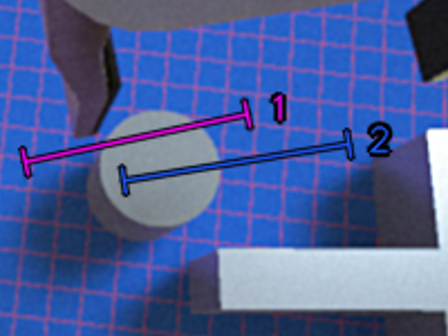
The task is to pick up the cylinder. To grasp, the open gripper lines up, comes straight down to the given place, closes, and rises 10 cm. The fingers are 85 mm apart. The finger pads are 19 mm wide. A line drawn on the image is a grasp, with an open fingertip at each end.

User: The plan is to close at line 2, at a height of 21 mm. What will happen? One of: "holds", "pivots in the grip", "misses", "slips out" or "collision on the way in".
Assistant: collision on the way in
